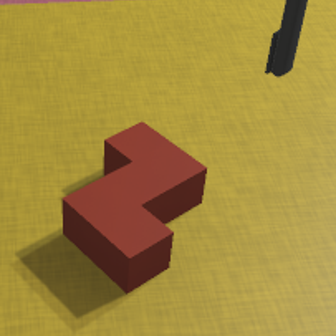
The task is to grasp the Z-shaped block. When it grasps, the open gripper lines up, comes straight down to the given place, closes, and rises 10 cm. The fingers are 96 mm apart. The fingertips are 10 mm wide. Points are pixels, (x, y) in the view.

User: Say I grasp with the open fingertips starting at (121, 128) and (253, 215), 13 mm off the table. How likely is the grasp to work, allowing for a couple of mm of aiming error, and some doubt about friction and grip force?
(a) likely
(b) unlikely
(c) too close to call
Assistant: c
